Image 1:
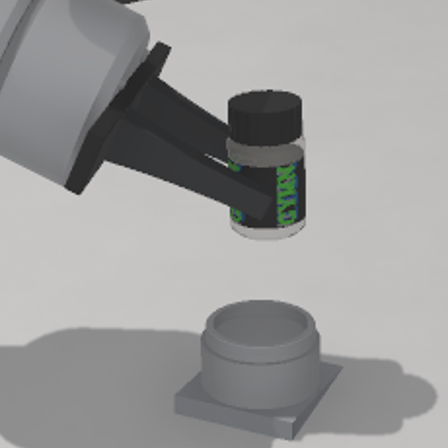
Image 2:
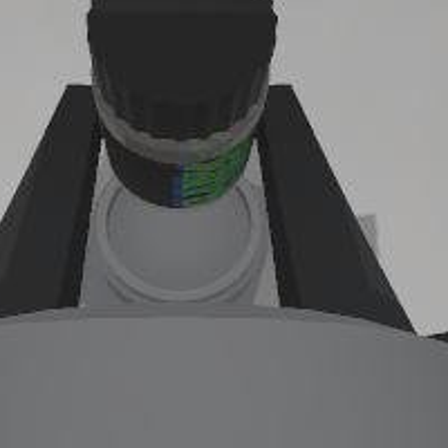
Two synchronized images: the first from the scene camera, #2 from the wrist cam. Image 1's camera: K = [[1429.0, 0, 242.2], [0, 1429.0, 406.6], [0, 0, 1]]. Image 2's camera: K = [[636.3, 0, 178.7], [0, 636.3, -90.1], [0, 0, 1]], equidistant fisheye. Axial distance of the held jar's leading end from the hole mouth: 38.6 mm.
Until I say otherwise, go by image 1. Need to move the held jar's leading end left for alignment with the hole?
yes
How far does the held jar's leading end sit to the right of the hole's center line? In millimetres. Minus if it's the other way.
3
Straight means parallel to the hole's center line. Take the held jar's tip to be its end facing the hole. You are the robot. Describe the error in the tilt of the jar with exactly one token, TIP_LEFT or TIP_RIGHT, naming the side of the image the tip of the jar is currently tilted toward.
TIP_RIGHT
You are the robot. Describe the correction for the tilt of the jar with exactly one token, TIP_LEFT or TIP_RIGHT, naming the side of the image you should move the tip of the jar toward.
TIP_LEFT
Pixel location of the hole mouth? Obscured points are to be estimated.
[260, 322]
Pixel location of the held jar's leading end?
[268, 228]
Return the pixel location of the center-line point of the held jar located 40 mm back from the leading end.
[265, 122]
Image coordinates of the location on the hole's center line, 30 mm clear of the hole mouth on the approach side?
[260, 249]
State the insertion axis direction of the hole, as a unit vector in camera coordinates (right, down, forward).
[0.01, 0.87, 0.49]
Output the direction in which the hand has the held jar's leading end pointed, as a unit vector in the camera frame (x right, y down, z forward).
[0.04, 0.87, 0.50]
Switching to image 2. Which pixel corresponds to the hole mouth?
[178, 221]
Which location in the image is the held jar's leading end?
[178, 150]
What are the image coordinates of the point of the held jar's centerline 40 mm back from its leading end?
[181, 48]
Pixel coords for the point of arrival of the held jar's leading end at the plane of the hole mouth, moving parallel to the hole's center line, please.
[178, 210]
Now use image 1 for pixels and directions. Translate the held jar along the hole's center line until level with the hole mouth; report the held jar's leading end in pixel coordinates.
[268, 323]
